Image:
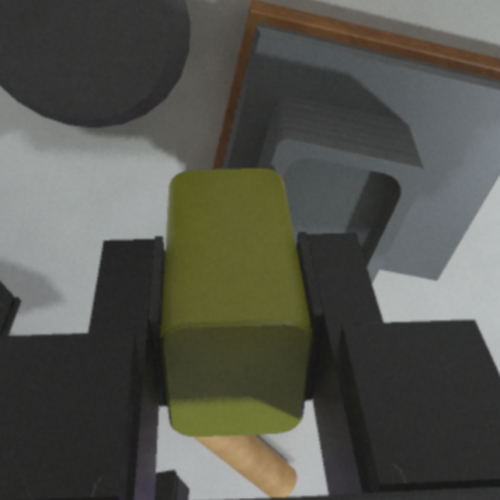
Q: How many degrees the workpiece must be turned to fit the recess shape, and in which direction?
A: 12.4° clockwise

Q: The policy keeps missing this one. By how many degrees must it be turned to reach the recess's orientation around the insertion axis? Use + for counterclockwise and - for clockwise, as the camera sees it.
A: -12.4°

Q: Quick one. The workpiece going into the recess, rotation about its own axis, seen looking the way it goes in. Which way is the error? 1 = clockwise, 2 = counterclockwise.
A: 2

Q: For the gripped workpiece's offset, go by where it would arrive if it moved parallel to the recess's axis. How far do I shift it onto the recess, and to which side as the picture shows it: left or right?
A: 21.2 mm to the right

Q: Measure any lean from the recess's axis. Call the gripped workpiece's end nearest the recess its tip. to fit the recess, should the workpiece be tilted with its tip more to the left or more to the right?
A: right

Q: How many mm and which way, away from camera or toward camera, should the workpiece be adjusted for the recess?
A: 2.0 mm away from the camera.

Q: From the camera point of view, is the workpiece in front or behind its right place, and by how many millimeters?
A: In front, 2.0 mm
